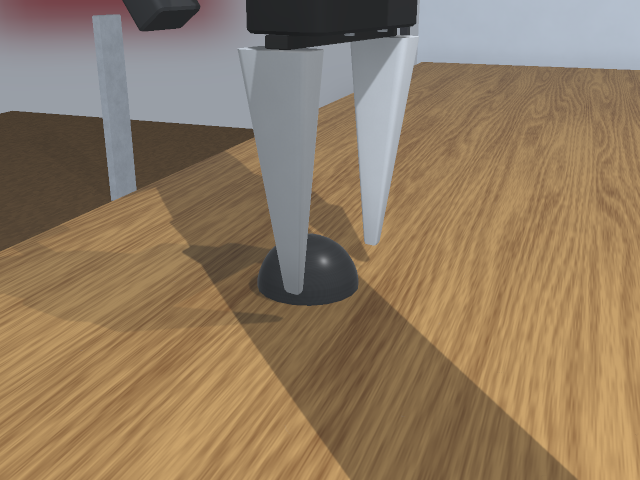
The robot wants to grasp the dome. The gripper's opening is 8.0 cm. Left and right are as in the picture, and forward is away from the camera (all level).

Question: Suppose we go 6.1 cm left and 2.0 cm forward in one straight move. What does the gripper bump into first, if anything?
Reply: Nothing
